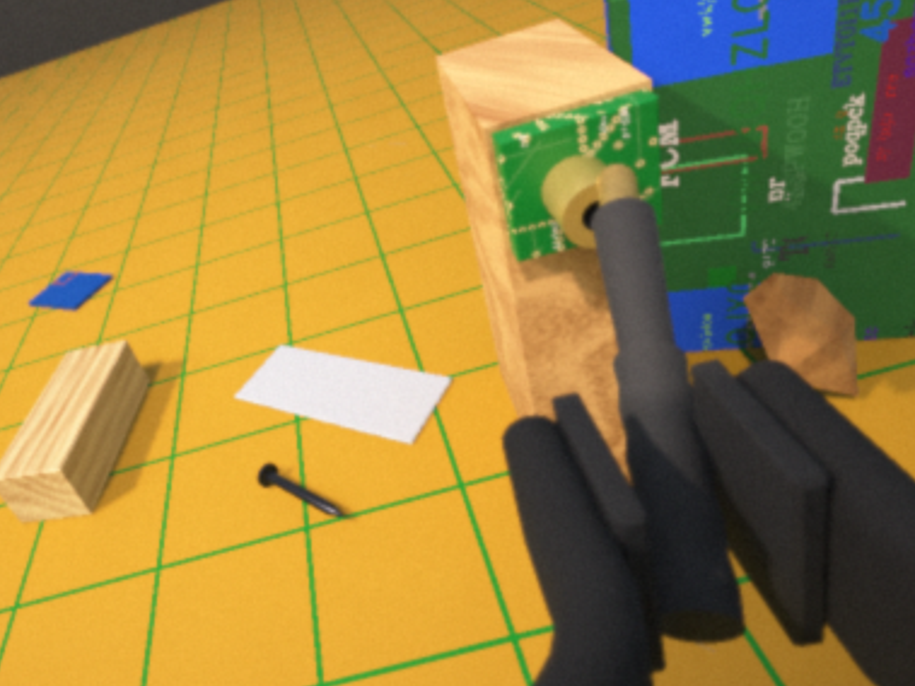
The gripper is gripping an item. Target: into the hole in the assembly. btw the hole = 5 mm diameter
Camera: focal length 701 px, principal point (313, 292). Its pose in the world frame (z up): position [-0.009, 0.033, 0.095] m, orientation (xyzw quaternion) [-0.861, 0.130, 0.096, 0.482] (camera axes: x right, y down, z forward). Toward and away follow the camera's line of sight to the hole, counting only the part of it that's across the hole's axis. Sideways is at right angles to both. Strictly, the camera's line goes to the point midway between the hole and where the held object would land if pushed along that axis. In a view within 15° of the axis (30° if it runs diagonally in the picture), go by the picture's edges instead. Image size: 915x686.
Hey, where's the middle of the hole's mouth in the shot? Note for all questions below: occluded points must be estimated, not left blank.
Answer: (599, 215)
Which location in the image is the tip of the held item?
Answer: (615, 176)
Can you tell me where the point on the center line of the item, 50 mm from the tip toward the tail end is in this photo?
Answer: (685, 561)
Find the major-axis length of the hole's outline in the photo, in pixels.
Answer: 38 px
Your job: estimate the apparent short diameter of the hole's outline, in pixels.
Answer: 29 px
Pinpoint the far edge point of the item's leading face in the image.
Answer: (623, 185)
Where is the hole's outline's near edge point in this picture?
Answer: (589, 204)
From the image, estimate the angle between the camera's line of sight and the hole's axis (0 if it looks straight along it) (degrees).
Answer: 35 degrees
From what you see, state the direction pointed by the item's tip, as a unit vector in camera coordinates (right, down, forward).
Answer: [0.18, -0.71, 0.68]
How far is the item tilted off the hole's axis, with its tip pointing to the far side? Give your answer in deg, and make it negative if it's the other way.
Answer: -1
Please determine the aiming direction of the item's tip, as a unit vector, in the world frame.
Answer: [0.37, 0.91, 0.16]
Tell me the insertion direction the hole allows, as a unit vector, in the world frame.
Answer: [0.11, 0.99, 0.00]
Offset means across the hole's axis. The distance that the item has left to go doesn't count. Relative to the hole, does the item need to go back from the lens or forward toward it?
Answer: Back from the lens, 7.9 mm.
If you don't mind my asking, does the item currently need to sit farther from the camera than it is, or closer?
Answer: farther
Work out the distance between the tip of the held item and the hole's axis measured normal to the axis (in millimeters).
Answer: 9.2 mm
